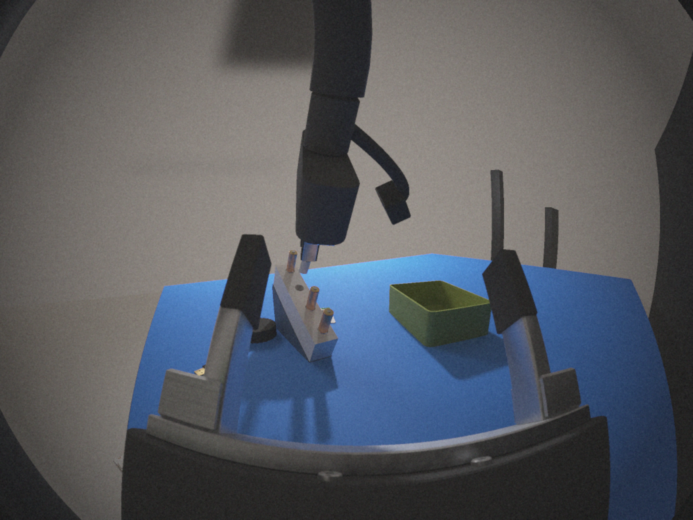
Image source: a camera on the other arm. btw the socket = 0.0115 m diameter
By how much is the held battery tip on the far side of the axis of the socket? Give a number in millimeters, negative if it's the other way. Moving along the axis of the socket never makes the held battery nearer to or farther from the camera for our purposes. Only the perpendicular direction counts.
-1.2
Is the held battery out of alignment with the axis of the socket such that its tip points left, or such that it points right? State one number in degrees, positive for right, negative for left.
-4
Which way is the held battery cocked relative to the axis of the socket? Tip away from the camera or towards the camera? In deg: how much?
Can't tell exactly from this view: somewhere between 29° towards and 4° away. I'd look again from closer, or from another side.
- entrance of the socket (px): (299, 287)
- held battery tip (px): (302, 272)
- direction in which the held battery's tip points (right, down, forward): [-0.31, 0.88, 0.37]
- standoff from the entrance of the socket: 25.8 mm
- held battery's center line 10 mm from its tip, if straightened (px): (304, 265)
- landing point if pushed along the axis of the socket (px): (299, 288)
